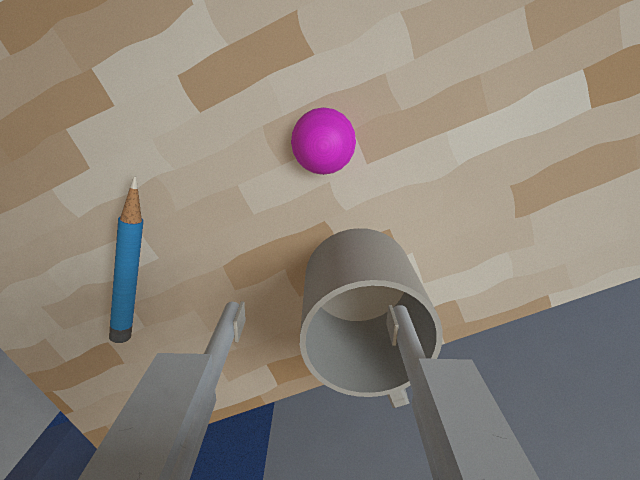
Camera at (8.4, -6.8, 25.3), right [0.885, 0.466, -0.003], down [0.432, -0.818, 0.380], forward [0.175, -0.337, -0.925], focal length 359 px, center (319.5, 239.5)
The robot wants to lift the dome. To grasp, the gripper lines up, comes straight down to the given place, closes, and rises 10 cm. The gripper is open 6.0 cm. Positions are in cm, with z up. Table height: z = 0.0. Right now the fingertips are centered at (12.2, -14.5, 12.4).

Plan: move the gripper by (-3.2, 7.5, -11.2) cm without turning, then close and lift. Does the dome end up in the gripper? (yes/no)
no

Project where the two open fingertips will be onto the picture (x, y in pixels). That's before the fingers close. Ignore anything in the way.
(279, 99) and (375, 102)

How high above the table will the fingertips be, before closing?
1.3 cm
